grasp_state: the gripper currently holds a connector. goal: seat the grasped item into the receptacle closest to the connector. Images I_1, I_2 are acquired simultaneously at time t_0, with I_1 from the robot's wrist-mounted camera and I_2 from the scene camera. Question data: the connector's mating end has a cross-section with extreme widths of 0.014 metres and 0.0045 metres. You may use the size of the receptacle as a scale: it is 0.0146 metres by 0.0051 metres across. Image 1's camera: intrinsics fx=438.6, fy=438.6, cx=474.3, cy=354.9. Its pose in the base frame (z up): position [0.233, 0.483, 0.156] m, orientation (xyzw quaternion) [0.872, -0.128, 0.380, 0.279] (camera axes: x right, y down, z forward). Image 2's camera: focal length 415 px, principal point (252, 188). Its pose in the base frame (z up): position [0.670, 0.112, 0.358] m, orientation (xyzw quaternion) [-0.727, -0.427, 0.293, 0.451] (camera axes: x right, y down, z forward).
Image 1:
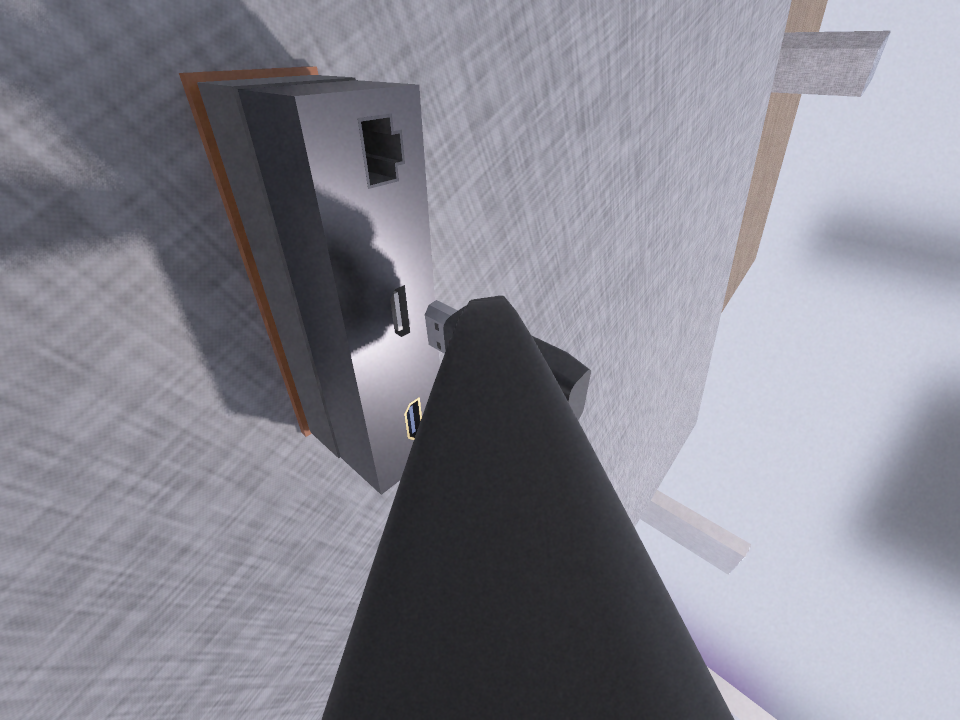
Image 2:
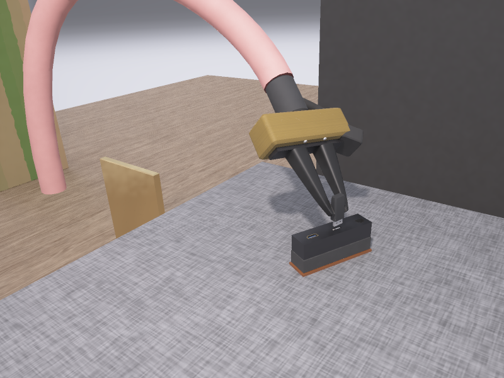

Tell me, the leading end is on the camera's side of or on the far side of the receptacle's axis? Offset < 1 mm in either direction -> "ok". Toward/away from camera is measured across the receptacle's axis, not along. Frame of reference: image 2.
camera's side
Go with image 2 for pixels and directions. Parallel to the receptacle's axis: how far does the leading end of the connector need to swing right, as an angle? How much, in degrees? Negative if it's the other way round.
-1
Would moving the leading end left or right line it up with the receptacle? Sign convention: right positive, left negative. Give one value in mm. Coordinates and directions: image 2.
-0.6
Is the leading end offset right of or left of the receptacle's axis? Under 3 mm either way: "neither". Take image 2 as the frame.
neither
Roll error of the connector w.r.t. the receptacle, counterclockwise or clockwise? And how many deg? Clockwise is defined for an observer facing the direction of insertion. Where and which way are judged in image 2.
counterclockwise, 5°
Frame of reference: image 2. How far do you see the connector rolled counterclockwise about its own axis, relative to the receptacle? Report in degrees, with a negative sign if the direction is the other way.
5
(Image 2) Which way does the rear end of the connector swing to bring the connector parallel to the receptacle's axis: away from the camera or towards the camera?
away
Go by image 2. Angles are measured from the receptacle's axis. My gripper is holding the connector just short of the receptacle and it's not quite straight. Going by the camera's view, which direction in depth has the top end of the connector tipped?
Toward the camera
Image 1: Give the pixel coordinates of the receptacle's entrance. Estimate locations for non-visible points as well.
(400, 313)
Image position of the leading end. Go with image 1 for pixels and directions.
(432, 325)
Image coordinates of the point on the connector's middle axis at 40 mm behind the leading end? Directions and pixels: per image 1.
(564, 396)
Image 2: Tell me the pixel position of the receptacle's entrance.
(336, 228)
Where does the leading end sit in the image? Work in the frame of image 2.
(337, 224)
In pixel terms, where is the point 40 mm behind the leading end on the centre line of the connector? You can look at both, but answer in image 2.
(338, 197)
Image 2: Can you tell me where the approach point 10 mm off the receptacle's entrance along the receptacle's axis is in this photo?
(336, 221)
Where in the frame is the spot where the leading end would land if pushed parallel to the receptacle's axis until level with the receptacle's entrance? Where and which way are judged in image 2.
(336, 229)
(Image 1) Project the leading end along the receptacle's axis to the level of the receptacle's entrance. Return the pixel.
(411, 315)
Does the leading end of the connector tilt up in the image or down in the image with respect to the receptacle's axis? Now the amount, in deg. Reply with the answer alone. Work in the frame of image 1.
up, 1°
